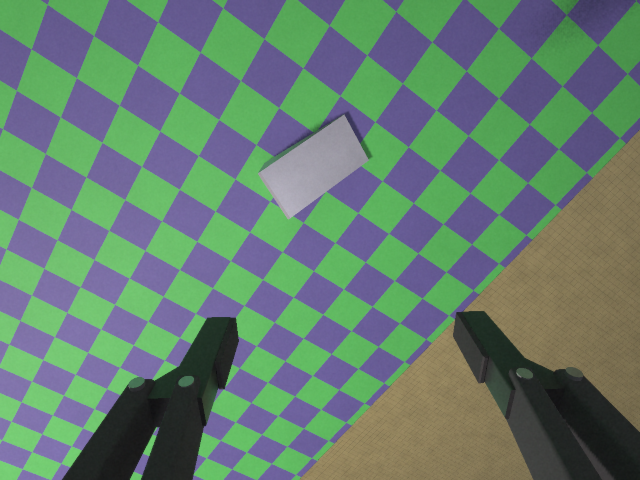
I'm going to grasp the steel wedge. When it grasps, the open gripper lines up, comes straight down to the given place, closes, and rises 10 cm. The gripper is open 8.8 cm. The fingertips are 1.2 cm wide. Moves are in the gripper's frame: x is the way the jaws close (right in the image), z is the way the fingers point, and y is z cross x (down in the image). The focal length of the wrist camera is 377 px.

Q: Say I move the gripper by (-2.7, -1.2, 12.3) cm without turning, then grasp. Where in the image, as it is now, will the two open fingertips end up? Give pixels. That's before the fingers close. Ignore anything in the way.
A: (230, 209) and (356, 206)

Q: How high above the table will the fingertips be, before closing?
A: 4.0 cm

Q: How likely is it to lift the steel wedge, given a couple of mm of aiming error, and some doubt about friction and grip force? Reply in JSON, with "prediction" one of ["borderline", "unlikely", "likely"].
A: {"prediction": "unlikely"}
